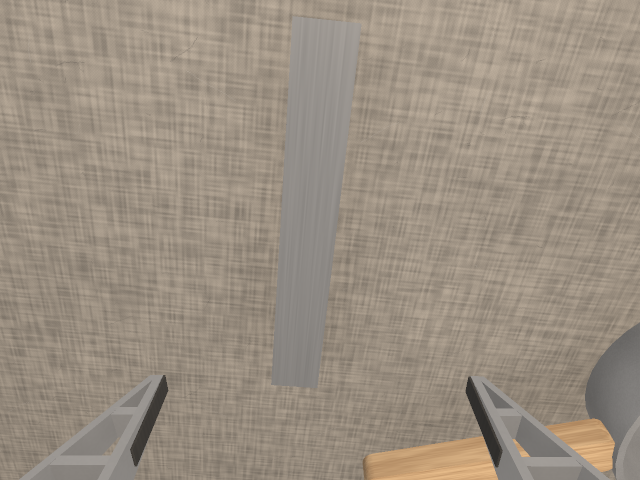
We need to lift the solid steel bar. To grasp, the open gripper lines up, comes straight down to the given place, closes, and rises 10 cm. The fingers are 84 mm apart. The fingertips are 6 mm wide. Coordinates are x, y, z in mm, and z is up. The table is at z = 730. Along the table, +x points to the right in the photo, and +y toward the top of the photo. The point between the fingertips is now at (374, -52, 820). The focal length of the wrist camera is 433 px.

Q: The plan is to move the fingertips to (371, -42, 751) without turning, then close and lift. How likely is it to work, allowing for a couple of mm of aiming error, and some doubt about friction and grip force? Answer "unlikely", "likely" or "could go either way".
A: could go either way

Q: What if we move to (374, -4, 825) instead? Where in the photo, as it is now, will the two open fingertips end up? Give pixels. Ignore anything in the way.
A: (125, 232) and (506, 234)

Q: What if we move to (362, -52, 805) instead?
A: (144, 347) and (414, 348)

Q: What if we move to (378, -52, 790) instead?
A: (206, 317) and (451, 319)

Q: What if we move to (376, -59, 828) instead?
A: (171, 420) and (480, 421)

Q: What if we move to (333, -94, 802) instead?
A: (87, 431) and (321, 431)

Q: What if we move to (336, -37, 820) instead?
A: (14, 337) and (333, 339)
